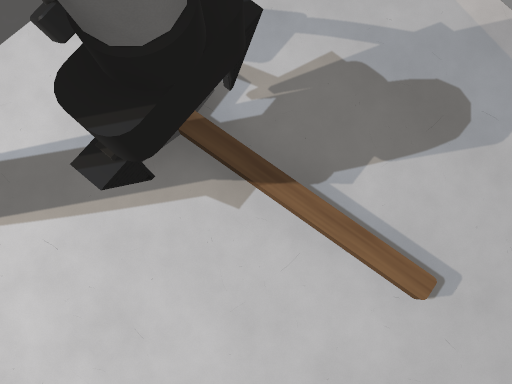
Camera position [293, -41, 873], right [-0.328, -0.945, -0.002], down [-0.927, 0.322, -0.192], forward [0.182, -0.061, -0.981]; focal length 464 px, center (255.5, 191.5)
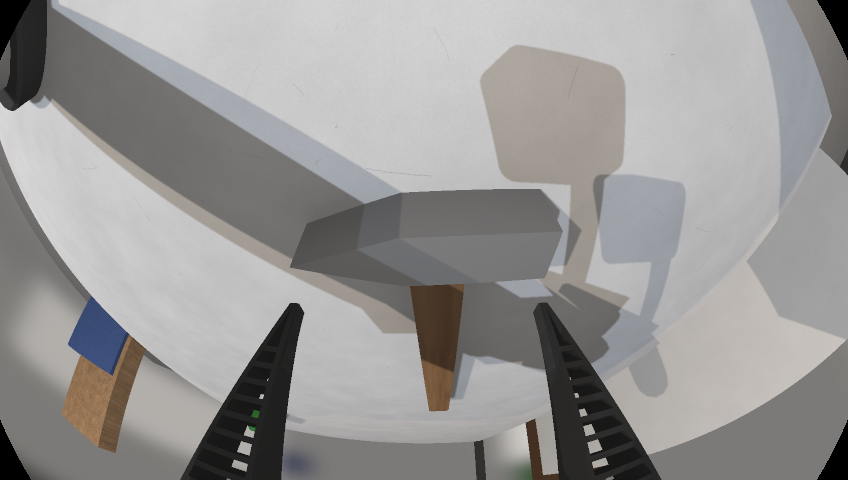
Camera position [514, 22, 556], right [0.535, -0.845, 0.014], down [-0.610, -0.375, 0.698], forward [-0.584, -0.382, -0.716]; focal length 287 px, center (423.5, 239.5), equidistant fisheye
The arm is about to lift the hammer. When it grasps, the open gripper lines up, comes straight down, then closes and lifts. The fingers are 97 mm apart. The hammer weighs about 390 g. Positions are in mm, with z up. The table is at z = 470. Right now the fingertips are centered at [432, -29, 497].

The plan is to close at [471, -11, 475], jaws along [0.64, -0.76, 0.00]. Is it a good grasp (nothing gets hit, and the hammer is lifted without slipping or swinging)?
No
